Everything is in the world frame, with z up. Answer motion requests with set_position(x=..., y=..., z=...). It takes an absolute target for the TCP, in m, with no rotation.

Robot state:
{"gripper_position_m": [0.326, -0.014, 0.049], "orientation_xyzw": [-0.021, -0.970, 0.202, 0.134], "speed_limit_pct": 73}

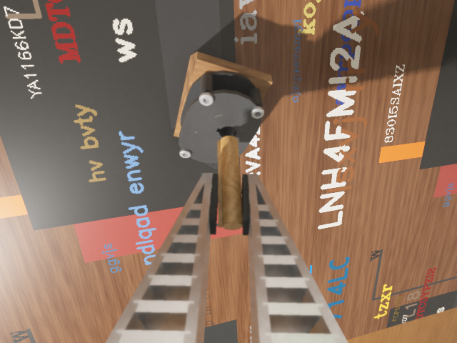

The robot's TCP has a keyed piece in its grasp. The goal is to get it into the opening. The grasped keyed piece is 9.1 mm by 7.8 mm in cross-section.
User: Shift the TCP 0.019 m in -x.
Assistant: set_position(x=0.307, y=-0.014, z=0.049)
